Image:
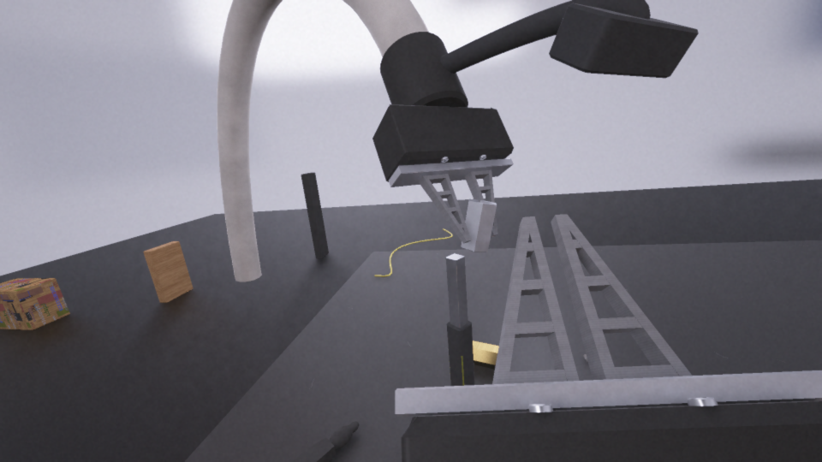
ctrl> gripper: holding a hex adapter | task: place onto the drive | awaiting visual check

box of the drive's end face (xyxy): [445, 253, 465, 260]
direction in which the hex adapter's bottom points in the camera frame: [-0.13, 0.96, 0.23]
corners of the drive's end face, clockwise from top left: [445, 257], [454, 253], [465, 256], [456, 260]
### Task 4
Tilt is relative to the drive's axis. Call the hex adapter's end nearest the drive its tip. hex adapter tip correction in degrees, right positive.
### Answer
12
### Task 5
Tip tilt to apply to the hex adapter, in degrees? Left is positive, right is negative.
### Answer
-12°
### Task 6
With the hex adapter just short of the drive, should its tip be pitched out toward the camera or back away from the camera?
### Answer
Back away from the camera
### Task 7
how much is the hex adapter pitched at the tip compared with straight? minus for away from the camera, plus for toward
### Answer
+4°
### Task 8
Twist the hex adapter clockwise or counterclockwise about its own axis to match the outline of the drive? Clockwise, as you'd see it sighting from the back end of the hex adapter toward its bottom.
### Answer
clockwise
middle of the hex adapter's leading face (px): [474, 247]
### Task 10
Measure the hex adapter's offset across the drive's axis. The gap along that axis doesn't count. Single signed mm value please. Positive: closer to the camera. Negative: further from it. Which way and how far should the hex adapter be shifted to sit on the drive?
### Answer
11
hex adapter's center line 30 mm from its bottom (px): [481, 206]
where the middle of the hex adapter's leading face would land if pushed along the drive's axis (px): [474, 250]
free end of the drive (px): [455, 256]
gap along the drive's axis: 2 mm
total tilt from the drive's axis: 13°
